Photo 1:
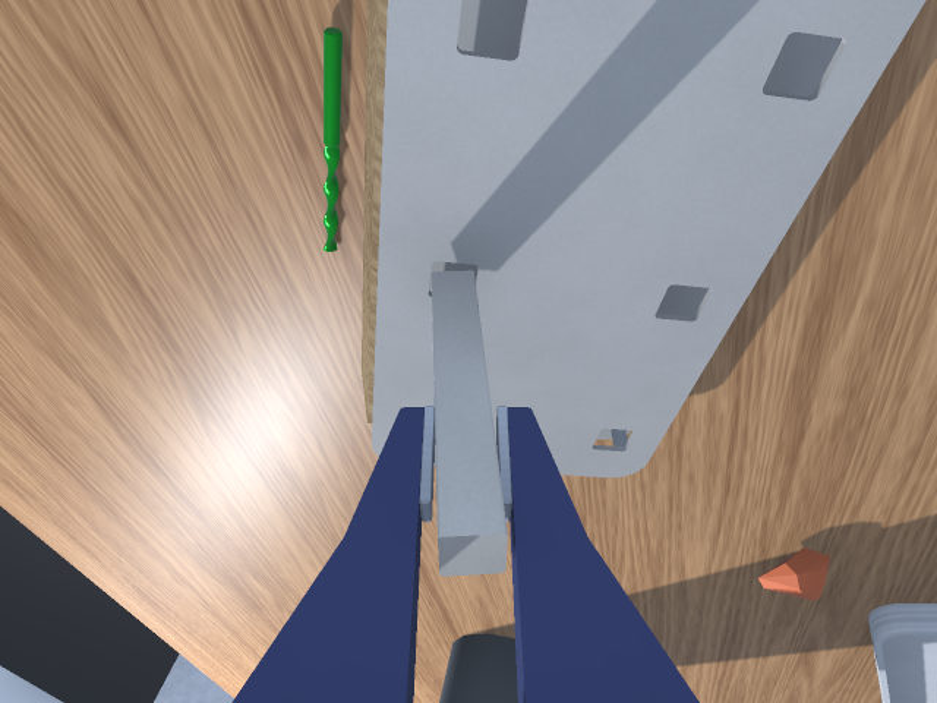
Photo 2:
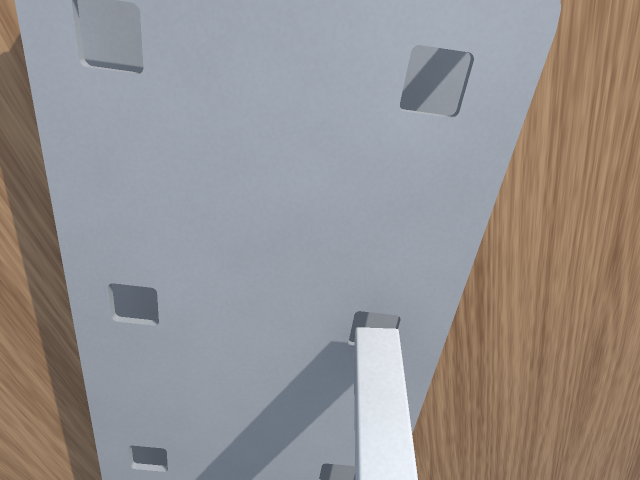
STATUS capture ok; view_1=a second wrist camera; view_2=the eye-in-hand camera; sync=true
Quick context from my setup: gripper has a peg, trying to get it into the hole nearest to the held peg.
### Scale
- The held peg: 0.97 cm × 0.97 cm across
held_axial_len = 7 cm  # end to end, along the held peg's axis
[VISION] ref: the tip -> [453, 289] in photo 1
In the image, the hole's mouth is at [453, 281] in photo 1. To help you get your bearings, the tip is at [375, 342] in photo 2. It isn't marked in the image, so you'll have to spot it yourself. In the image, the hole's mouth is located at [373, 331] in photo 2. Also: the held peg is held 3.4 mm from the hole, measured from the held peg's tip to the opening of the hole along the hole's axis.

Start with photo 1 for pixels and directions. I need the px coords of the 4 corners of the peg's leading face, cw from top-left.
[430, 271], [474, 270], [474, 306], [432, 307]
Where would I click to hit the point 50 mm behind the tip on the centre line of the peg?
[465, 451]
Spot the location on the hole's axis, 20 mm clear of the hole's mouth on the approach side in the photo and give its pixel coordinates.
[452, 341]
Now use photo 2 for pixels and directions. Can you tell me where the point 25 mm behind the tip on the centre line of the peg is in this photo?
[382, 447]
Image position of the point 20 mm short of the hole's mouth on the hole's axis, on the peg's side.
[384, 398]
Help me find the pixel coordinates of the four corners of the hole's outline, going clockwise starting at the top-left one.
[355, 310], [401, 315], [391, 351], [347, 346]
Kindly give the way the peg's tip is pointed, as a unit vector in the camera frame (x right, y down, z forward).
[0.06, -0.59, 0.81]
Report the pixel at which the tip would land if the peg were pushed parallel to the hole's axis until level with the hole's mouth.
[374, 333]
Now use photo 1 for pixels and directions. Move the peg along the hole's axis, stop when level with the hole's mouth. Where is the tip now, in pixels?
[453, 280]
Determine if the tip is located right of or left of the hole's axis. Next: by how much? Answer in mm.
0 mm
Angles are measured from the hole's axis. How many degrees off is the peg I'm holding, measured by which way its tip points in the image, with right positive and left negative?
-3°
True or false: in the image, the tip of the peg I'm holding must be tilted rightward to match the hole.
True
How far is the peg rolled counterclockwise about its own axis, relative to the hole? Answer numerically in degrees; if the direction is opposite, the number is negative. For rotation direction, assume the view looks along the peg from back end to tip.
8
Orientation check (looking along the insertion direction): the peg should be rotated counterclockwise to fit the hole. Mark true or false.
False
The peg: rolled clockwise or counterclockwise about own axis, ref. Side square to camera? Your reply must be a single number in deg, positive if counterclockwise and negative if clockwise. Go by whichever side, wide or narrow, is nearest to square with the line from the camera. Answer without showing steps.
-3
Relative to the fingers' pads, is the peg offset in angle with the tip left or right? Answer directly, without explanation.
Left
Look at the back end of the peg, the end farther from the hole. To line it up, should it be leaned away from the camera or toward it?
Away
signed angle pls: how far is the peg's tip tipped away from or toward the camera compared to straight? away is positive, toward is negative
+7°
